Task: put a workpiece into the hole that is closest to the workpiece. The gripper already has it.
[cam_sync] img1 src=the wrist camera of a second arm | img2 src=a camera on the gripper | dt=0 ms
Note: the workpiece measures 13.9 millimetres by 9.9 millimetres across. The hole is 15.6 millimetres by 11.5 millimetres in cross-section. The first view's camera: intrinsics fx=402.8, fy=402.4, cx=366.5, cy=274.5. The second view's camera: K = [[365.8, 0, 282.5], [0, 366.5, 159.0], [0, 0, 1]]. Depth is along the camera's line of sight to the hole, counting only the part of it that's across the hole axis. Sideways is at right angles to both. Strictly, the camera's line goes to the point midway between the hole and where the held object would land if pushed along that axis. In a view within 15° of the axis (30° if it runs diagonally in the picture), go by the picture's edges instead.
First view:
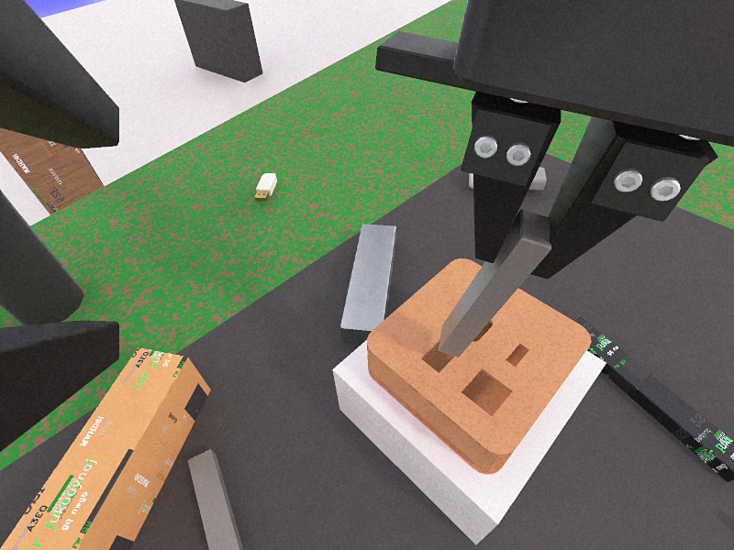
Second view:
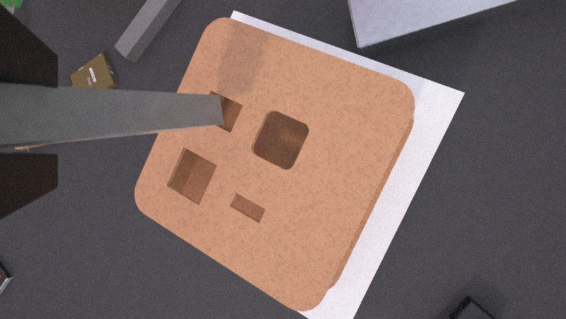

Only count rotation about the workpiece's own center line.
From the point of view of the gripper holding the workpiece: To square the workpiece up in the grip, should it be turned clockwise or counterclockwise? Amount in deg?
6° clockwise

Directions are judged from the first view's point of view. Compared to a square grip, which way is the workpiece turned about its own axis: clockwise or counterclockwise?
Counterclockwise

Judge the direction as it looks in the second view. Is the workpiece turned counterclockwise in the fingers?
Yes
